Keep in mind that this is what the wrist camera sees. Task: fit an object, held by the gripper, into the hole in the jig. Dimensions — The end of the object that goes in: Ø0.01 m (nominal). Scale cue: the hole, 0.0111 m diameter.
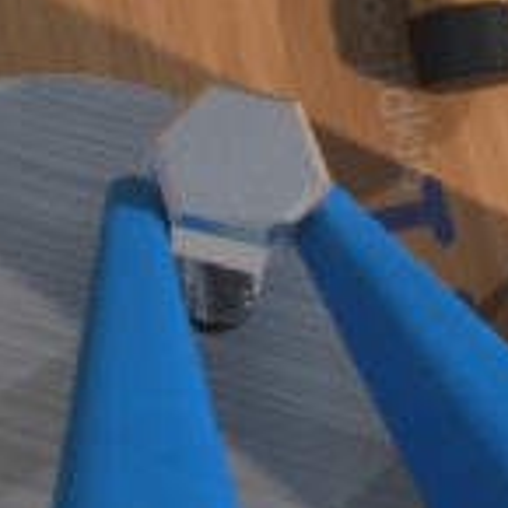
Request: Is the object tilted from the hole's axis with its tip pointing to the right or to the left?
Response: Right
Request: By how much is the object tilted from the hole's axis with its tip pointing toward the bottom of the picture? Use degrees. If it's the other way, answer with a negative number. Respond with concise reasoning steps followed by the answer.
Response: Tip at [217, 284]
30 mm back along its center line: [232, 190]
If it were straight, that would be at [249, 272]
The difference has a component of 83.1 px toward the top of the picture
At about 10.2 px/mm, that's 83.1 / 10.2 = 8.1 mm
Its tail end leans asin(8.1 / 30) = 16° that way, so its tip points toward the bottom of the picture
=> 16
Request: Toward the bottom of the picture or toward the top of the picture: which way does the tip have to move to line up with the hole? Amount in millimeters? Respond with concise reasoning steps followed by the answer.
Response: Tip at [217, 284], hole at [211, 289]
Gap along the axis ≈ 6.3 mm
Pushed straight in, it lands at [211, 286]
Its miss has a component of 2.7 px toward the top of the picture
Scale that way ≈ 8.17 px/mm
Offset = 2.7 / 8.17 = 0.3 mm
=> Down, 0.3 mm
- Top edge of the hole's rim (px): [210, 244]
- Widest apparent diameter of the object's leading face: 81 px
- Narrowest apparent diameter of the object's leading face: 76 px
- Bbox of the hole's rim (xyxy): [167, 244, 256, 334]
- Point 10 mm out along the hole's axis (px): [220, 286]
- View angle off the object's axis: 18°
